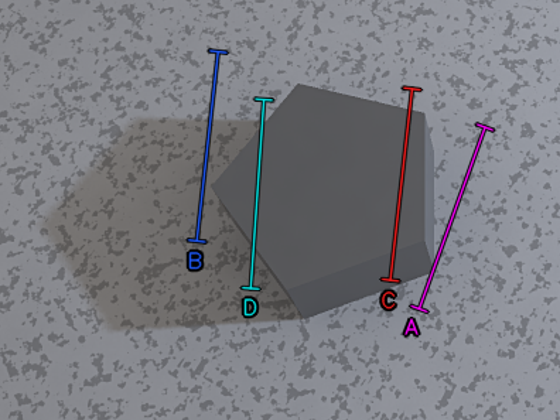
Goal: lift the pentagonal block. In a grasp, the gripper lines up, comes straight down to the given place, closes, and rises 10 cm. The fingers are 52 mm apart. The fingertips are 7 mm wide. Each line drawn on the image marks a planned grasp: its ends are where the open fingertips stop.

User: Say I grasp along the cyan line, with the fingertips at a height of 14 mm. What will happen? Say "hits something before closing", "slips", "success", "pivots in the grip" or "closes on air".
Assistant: slips
